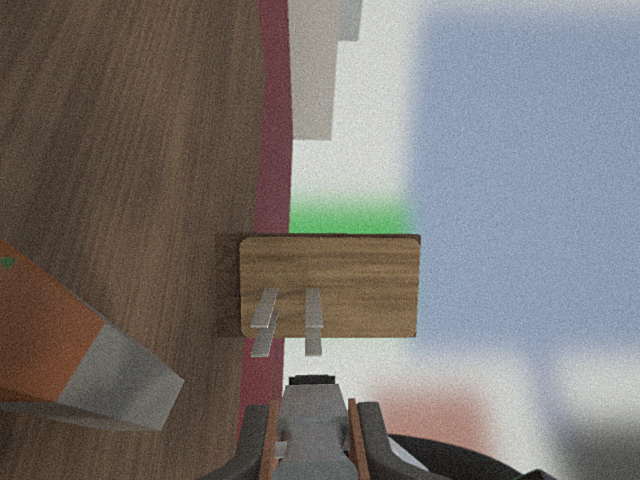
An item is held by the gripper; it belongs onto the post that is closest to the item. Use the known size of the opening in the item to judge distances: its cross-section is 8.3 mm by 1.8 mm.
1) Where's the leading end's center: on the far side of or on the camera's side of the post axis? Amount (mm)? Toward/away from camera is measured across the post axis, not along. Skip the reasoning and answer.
1.6 mm to the far side
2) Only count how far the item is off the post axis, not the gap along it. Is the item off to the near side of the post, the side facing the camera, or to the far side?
far
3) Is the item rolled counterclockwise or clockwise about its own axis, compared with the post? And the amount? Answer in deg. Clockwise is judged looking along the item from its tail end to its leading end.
1 degree counterclockwise
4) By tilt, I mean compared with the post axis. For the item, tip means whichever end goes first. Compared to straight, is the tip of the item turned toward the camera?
No
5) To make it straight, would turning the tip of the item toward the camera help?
Yes
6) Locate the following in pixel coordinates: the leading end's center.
(311, 383)
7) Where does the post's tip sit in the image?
(313, 355)
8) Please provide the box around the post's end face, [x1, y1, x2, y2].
[304, 354, 322, 356]
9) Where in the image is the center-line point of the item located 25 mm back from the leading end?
(312, 401)
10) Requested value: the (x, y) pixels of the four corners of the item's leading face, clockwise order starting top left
(294, 374), (328, 374), (328, 391), (295, 392)
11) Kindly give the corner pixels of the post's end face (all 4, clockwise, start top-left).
(304, 354), (322, 354), (322, 356), (304, 356)
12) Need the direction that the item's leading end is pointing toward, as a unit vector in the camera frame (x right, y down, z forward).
[-0.03, 0.14, 0.99]
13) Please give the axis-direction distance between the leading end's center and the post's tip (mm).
20.5
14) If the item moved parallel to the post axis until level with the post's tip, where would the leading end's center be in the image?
(311, 359)
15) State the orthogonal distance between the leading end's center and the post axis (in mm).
1.8
